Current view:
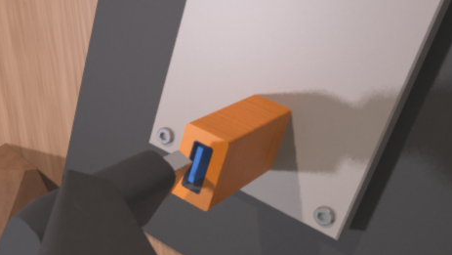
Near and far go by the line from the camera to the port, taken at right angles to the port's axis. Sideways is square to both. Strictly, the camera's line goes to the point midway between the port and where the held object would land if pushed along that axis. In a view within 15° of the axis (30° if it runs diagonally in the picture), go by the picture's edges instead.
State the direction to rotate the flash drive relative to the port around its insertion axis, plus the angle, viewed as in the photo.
counterclockwise, 16°
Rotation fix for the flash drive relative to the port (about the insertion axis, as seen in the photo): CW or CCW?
CCW
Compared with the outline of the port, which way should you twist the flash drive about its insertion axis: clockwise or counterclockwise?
Twist it counterclockwise.
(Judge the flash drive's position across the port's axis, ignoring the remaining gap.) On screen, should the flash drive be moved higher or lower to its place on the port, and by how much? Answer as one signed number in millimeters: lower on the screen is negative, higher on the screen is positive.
-1 mm
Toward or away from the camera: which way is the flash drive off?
Away from the camera
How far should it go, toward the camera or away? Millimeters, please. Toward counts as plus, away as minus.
+1 mm
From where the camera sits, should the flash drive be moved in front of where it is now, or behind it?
in front
